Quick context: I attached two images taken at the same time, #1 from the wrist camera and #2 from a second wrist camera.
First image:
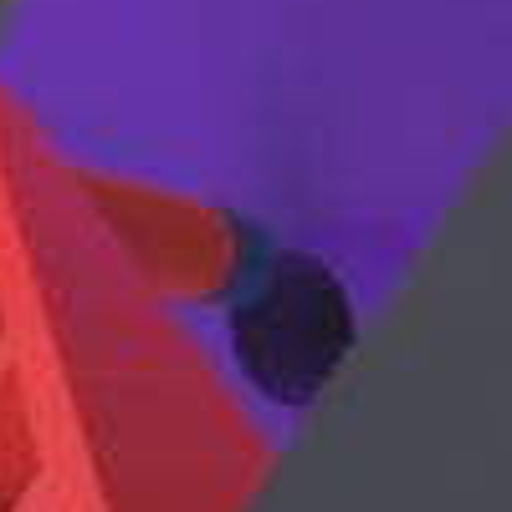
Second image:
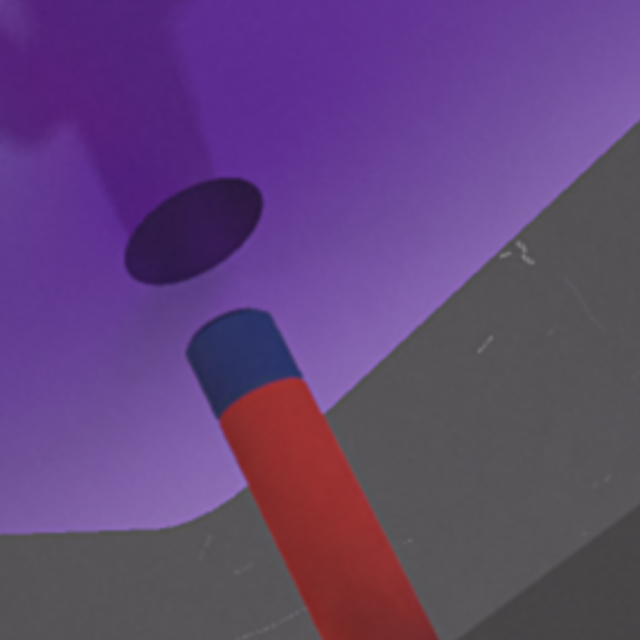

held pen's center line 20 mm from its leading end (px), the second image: (300, 479)
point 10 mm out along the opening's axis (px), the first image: (239, 329)
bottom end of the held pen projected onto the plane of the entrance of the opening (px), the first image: (282, 260)
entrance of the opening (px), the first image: (289, 327)
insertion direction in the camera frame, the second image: [-0.55, -0.74, 0.39]
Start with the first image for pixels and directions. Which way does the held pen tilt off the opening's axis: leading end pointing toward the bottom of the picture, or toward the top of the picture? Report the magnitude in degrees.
down, 6°
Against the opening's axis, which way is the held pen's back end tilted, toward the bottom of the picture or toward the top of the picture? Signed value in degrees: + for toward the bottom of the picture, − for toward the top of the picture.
-6
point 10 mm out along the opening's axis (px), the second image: (238, 298)
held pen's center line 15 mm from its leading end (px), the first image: (165, 241)
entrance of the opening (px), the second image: (195, 233)
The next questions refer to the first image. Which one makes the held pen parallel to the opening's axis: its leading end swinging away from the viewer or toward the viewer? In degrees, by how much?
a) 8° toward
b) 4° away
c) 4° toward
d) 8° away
c
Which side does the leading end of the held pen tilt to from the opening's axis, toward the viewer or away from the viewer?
away
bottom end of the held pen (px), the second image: (226, 329)
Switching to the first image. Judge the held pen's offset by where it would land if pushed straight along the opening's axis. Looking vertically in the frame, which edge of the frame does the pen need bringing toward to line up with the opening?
The bottom edge
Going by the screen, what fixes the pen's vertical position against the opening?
Bring it lower
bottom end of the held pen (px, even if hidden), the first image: (238, 259)
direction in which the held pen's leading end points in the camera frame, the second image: [-0.47, -0.81, 0.34]
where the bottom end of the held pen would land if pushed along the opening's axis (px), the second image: (190, 274)
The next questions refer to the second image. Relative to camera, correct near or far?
Near
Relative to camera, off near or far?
Far
